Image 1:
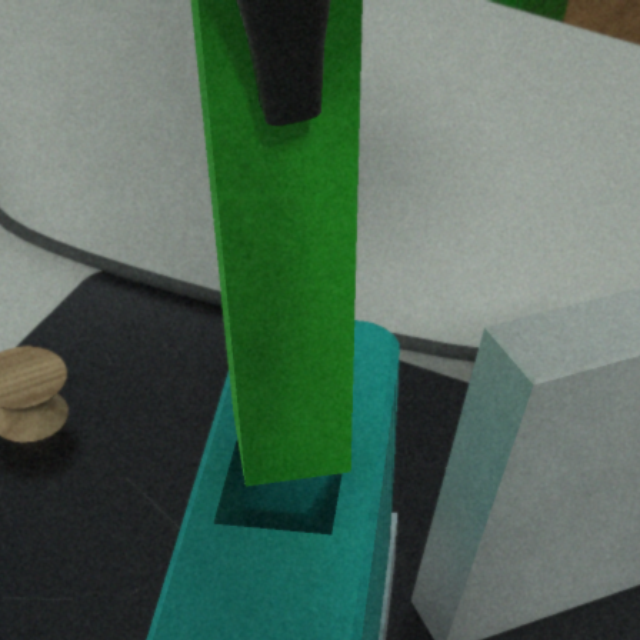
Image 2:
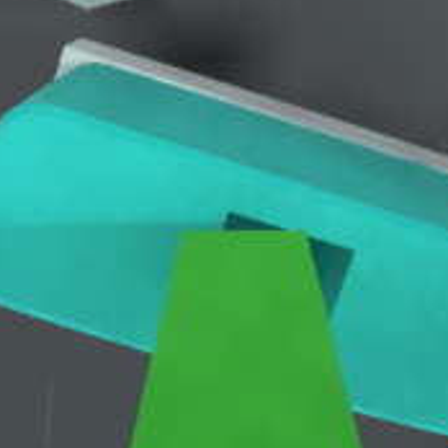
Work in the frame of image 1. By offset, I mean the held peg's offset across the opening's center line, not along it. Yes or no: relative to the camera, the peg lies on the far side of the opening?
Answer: Yes
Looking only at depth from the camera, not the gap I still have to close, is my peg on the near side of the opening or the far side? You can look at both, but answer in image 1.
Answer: It's on the far side.
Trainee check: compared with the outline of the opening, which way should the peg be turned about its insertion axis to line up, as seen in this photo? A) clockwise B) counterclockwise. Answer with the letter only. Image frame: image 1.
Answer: A
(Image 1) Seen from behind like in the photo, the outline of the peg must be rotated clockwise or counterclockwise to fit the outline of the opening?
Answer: clockwise
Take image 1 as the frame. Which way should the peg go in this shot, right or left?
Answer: It should go left.
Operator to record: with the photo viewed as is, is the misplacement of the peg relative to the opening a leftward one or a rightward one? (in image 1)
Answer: Rightward
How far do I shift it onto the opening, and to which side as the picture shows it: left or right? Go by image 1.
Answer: 1.8 mm to the left
